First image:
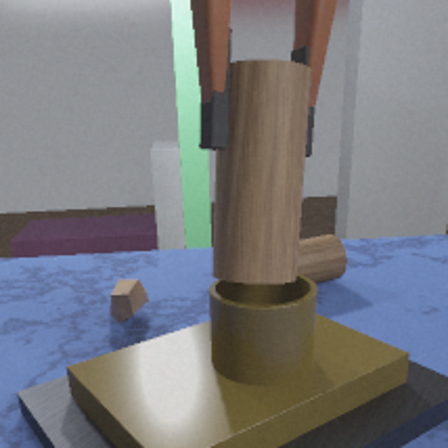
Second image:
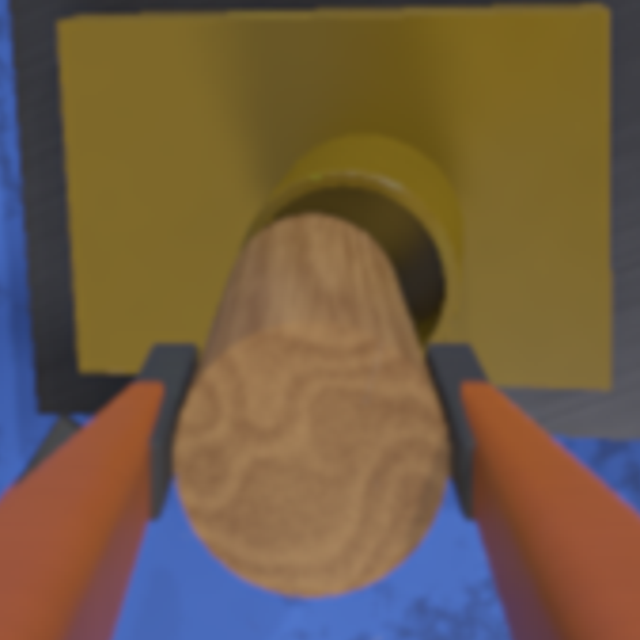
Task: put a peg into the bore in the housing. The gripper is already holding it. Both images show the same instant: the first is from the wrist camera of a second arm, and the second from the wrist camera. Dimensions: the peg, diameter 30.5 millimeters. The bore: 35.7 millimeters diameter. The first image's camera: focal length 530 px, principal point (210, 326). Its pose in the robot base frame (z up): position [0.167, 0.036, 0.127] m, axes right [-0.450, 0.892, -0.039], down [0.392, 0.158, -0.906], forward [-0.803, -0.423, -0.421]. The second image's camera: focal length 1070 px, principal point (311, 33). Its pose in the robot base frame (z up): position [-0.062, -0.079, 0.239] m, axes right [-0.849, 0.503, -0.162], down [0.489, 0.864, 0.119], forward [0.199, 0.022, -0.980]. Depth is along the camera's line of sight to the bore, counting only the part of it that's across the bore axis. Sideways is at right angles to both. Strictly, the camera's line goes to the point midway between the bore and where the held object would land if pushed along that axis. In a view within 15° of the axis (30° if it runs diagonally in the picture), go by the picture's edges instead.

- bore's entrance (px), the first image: (262, 286)
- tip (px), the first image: (253, 276)
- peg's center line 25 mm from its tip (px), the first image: (257, 206)
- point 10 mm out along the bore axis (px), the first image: (262, 261)
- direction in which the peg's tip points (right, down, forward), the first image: [-0.03, 0.97, 0.24]
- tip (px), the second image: (311, 303)
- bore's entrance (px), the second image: (346, 282)
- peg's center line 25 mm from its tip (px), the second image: (311, 344)
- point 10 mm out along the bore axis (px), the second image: (339, 303)
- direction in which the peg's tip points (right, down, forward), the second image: [0.00, 0.00, 1.00]
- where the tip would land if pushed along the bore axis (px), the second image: (316, 291)
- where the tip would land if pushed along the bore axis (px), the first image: (254, 291)
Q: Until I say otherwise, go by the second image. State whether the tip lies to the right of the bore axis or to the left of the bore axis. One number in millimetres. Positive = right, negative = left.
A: -4.4
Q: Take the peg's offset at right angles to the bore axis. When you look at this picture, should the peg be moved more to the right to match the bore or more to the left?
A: right
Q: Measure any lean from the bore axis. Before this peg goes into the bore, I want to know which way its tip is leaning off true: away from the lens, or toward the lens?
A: Away from the lens
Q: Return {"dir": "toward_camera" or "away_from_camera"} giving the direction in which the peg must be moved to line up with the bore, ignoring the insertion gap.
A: {"dir": "toward_camera"}
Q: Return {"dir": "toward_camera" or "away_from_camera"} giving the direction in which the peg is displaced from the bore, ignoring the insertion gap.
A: {"dir": "away_from_camera"}
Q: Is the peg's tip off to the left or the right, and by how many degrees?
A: The left, 6°
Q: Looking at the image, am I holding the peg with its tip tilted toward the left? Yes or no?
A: Yes
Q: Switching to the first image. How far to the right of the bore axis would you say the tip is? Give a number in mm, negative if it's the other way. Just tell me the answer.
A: -3.2
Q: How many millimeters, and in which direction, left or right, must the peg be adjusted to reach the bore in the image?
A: 3.2 mm, right
